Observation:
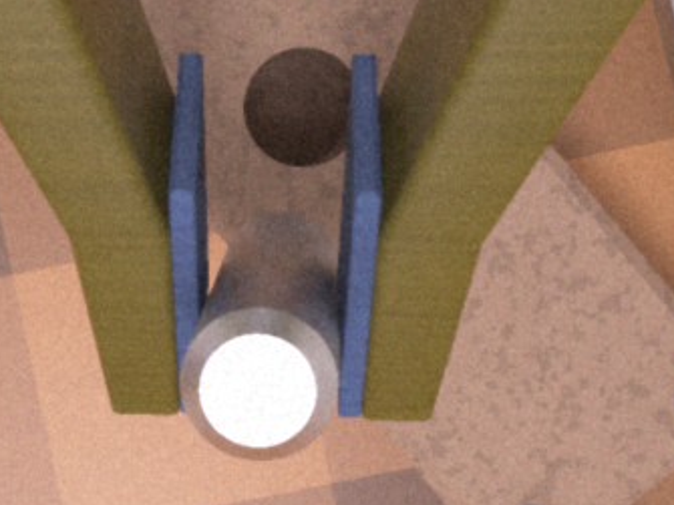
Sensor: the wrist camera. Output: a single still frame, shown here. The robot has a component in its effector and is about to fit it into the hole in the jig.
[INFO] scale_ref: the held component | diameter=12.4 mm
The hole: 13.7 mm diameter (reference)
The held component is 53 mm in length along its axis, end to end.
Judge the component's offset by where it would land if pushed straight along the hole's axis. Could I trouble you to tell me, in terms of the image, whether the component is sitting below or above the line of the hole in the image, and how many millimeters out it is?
Below, 17.5 mm
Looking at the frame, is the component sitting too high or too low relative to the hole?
Too low
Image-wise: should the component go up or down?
Up
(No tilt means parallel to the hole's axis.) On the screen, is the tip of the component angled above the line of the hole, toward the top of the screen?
Yes
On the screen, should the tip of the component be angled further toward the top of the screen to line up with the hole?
No
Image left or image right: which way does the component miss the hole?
Image left
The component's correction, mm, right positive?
2.9 mm
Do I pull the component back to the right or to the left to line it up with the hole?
right
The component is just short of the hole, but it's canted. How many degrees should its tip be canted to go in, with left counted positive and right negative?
+5°
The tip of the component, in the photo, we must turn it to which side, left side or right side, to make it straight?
left
